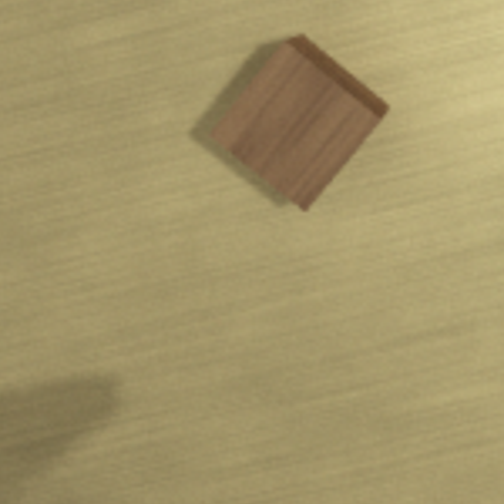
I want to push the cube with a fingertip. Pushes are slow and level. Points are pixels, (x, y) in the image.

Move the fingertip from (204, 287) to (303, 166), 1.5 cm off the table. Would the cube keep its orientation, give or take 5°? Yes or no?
No
